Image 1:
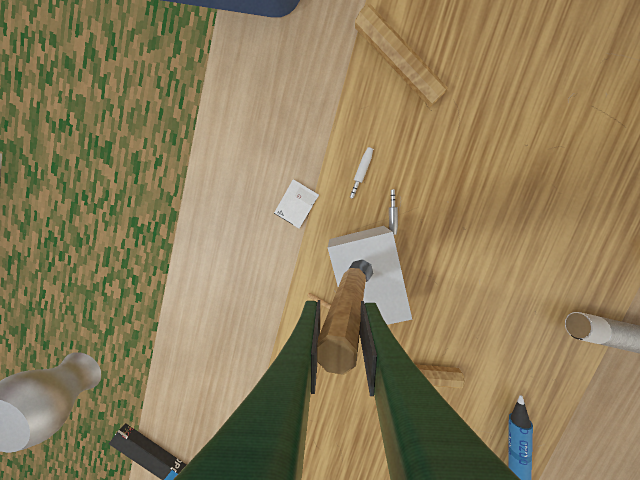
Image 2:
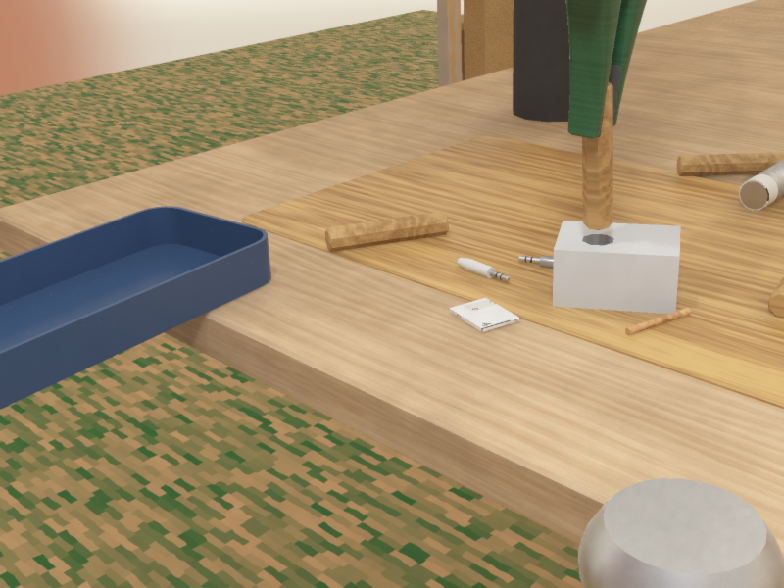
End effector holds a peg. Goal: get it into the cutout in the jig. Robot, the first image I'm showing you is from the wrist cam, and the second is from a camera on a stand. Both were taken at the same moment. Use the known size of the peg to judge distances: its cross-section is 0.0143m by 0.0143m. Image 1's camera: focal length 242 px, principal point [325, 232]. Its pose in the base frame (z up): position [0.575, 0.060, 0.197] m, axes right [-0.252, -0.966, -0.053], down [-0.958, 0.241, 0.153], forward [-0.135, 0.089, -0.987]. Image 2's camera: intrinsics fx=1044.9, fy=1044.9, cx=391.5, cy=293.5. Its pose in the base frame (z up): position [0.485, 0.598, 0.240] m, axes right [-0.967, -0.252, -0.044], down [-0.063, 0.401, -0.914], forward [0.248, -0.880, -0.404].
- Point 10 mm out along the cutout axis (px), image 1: [362, 276]
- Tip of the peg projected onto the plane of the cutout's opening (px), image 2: [597, 243]
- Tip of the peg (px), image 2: [598, 224]
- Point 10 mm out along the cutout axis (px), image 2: [598, 222]
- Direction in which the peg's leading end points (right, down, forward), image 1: [0.20, -0.16, 0.97]
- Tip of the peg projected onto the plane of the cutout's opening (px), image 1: [353, 273]
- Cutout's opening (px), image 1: [360, 271]
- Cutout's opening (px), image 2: [598, 239]

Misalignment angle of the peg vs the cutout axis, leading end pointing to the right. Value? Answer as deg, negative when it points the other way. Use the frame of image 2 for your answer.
2

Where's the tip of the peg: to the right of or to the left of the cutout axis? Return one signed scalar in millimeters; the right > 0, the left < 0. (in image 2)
-0.4
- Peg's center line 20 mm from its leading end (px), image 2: [597, 190]
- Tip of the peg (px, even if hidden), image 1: [354, 278]

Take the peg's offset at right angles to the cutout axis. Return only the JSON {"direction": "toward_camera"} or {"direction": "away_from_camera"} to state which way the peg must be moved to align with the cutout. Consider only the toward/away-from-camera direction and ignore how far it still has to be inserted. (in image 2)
{"direction": "away_from_camera"}

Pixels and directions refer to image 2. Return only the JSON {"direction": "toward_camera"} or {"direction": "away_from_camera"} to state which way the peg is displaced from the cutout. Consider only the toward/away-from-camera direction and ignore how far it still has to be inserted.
{"direction": "toward_camera"}

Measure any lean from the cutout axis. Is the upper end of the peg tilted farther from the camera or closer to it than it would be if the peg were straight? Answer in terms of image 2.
closer

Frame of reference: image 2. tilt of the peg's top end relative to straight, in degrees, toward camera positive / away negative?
+8°
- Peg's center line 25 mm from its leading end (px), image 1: [350, 293]

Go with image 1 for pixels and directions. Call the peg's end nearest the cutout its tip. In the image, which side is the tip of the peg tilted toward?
Right

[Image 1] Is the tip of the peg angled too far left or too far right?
Too far right
